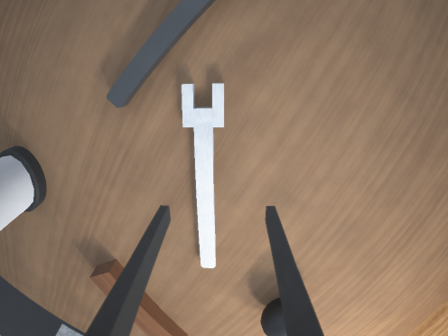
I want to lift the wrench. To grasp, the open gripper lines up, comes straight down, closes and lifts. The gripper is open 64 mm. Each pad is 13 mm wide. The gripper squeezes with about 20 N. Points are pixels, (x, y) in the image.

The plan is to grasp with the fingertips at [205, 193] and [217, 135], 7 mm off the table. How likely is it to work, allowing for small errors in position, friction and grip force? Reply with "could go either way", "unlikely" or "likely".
unlikely
